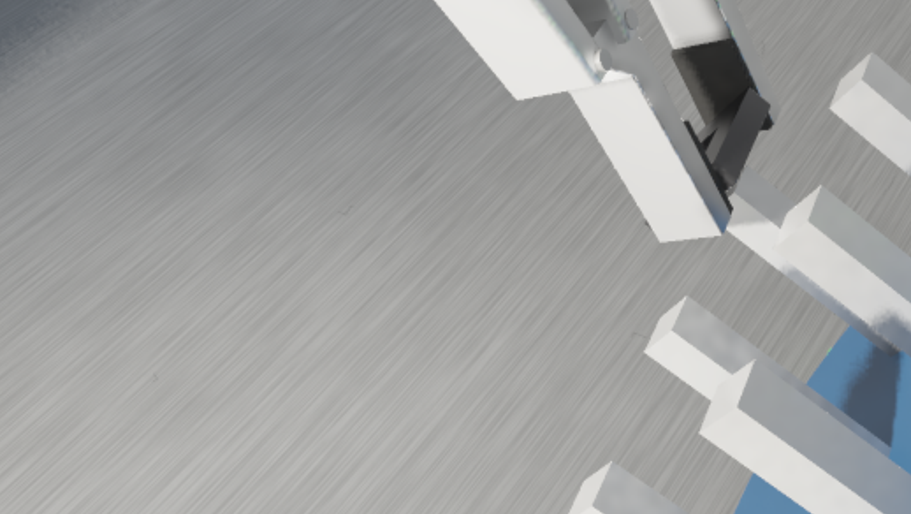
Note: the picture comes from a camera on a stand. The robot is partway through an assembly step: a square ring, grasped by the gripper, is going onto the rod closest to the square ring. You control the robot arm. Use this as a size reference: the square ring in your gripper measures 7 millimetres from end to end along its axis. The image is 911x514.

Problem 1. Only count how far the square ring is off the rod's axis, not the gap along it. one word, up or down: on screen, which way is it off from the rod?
up
